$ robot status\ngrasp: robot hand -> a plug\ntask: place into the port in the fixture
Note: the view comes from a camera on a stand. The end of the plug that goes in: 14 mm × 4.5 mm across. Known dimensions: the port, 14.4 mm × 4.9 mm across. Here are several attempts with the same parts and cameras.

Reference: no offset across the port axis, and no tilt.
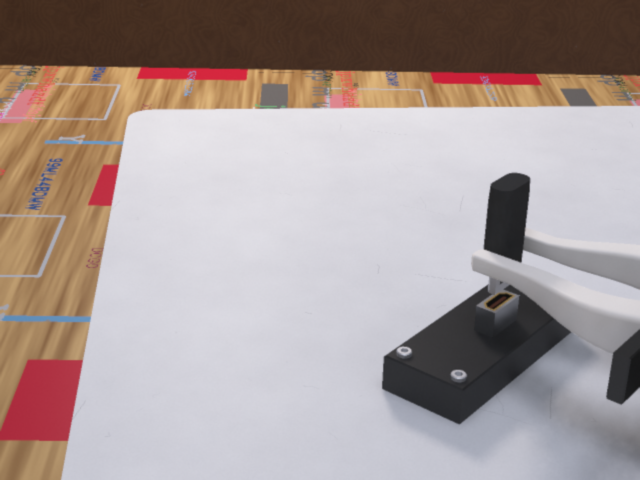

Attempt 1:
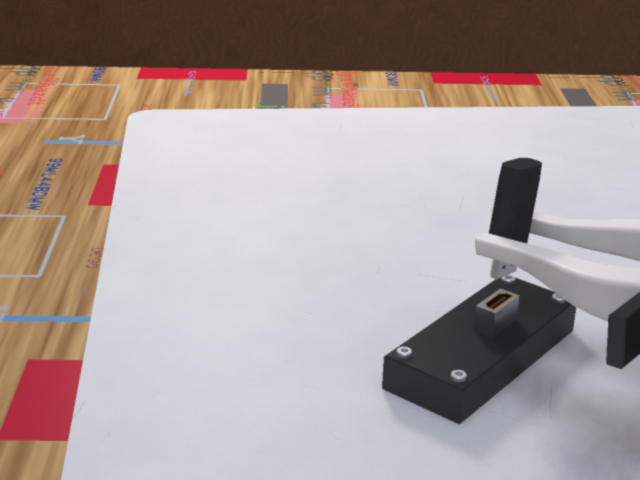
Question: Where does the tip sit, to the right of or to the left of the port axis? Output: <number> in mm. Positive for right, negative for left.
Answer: 0.2
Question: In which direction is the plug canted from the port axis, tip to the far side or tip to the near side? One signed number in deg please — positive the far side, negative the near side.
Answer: -7
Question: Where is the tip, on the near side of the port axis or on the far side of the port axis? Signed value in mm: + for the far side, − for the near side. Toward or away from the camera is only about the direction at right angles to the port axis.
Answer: -1.7
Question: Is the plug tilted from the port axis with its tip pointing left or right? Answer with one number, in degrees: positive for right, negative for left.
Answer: -4
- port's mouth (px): (497, 300)
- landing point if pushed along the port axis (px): (498, 302)

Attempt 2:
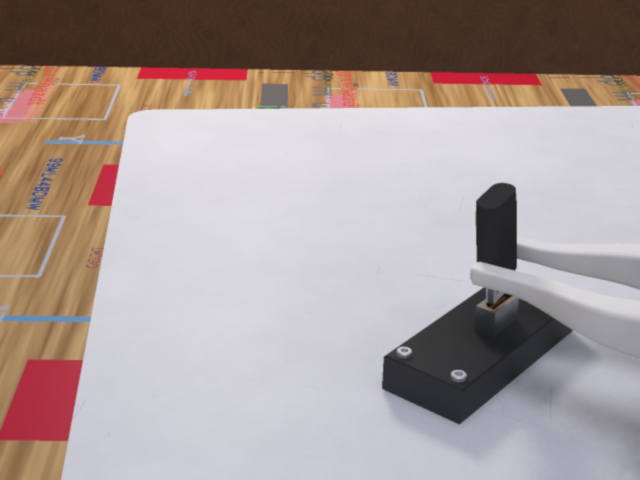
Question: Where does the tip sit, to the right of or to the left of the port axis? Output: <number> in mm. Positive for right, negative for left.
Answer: -0.4
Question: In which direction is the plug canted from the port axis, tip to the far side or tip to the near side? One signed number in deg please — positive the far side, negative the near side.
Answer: 8
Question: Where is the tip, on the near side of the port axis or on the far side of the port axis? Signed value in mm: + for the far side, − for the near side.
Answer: -1.7
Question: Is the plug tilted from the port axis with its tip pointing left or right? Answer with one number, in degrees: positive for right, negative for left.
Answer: 5
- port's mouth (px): (497, 300)
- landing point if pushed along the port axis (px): (496, 302)

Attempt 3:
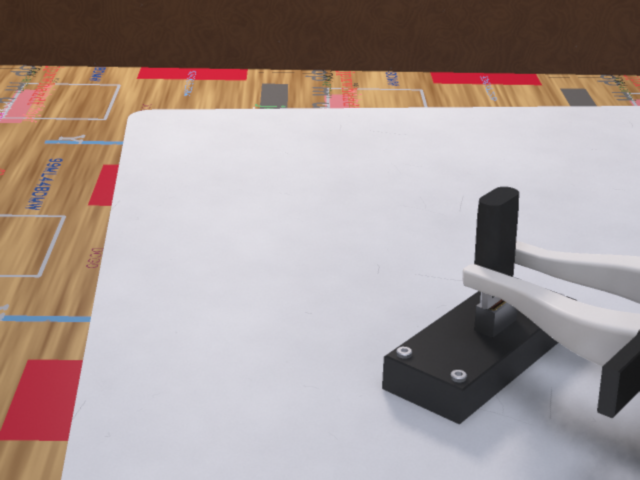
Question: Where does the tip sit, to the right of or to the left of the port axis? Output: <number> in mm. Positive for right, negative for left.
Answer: -2.3
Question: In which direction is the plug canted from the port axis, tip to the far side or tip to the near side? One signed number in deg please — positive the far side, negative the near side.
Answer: 0
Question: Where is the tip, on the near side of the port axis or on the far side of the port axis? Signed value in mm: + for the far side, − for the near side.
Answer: -3.6
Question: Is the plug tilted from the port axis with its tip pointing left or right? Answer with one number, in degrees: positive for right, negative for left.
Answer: 2
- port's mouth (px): (497, 300)
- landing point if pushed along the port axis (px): (491, 304)

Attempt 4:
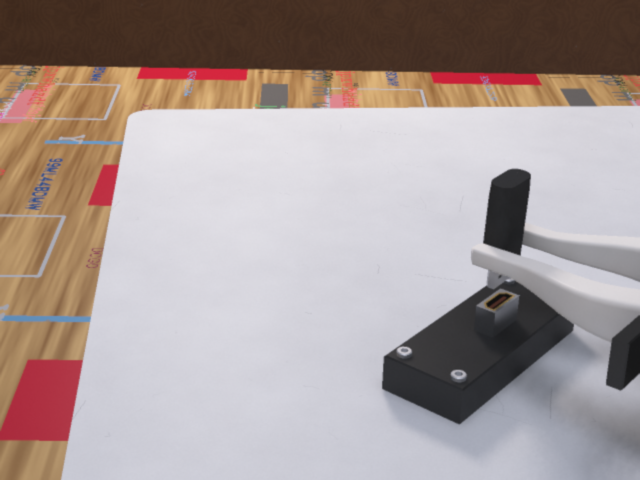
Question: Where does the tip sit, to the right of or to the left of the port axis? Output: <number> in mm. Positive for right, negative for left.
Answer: -0.8
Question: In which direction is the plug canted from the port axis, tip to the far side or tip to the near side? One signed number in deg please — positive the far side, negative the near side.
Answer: 2
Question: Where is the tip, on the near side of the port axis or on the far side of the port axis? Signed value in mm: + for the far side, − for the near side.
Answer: 4.2
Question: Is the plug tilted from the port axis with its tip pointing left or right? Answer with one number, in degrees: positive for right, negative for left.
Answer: -1
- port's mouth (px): (497, 300)
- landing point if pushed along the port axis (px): (496, 295)

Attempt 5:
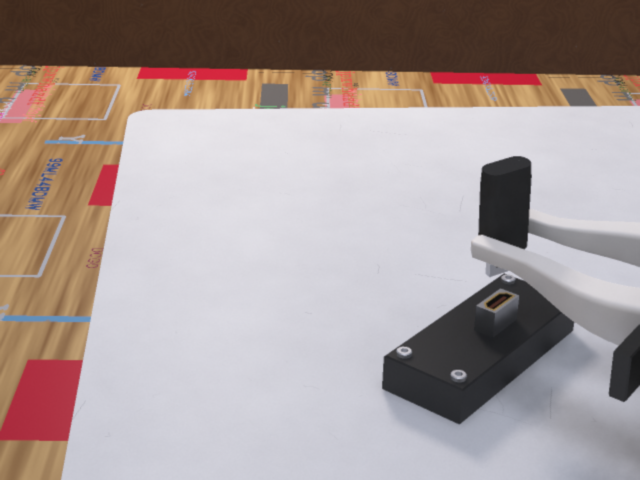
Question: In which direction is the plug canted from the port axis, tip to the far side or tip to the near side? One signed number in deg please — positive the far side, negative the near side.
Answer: 5
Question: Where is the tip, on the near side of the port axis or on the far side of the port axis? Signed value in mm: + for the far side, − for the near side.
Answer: -5.9
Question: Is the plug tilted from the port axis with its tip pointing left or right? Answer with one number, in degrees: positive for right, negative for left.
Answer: 3
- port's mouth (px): (497, 300)
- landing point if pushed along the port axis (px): (497, 308)

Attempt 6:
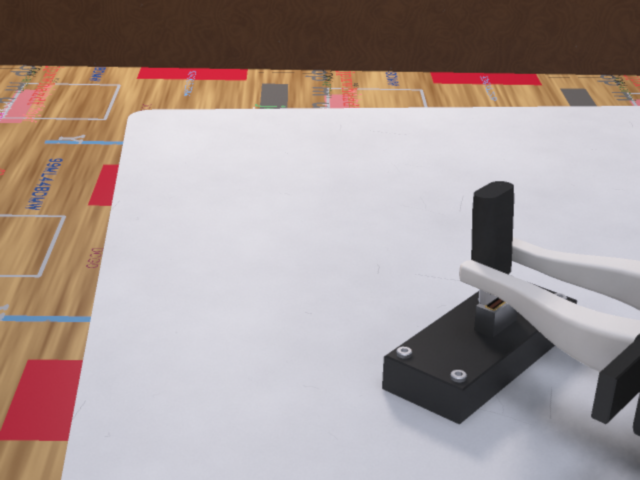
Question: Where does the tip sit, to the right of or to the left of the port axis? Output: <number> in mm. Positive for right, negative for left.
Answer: -3.0
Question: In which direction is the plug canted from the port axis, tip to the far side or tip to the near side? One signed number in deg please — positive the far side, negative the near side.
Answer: -3
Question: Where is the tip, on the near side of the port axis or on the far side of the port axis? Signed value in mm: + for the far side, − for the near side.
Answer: -5.5
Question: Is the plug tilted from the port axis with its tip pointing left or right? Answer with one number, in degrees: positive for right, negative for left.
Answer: 4
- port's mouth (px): (497, 300)
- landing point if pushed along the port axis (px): (489, 306)
